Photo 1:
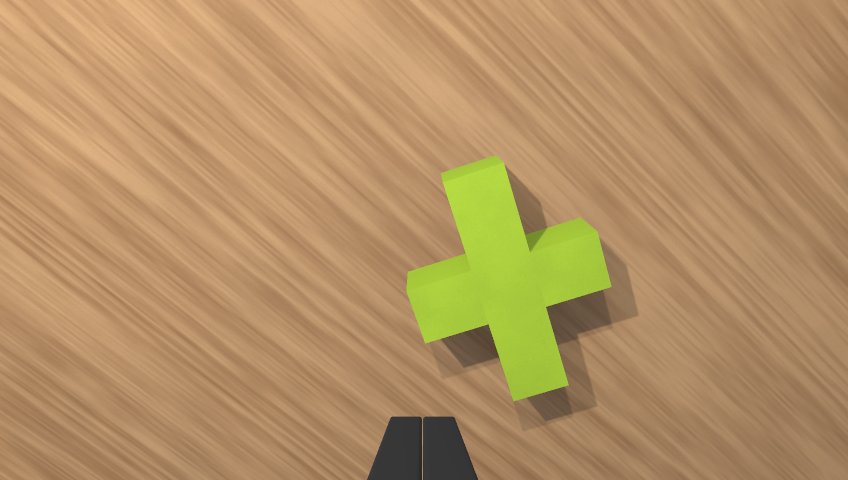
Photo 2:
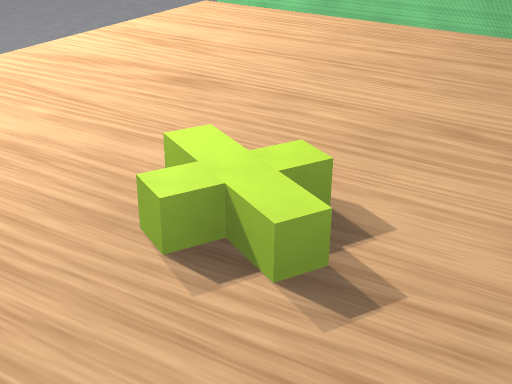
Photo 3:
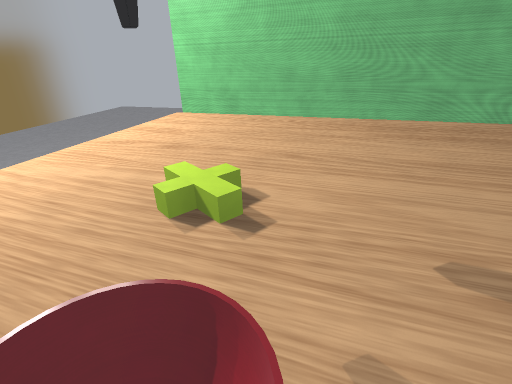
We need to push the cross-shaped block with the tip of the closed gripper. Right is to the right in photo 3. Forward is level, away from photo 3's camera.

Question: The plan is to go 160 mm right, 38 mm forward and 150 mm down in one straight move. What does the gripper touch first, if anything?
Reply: Nothing
